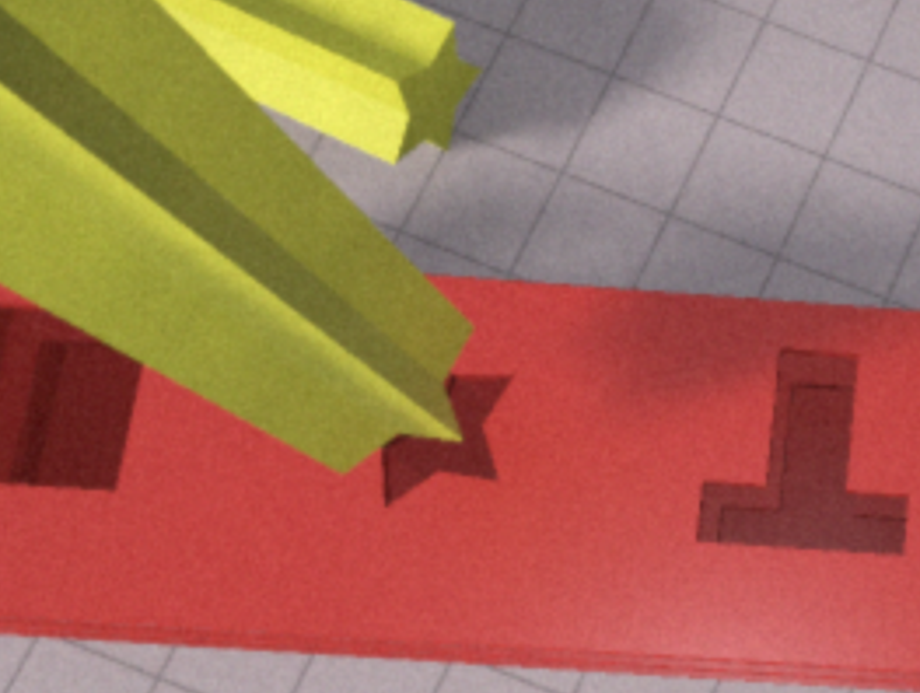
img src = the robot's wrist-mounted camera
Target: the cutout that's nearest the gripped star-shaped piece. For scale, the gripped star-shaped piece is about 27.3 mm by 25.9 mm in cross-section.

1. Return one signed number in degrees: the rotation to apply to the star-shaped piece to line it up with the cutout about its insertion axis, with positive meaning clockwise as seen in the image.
3
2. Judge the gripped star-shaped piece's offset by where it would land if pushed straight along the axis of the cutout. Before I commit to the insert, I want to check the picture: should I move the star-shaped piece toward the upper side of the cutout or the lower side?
Move it toward the lower side in the picture.
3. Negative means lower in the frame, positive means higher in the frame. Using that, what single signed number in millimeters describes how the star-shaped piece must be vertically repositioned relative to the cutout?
-1 mm
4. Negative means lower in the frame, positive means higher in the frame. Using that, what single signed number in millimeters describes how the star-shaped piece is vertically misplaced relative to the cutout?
+1 mm
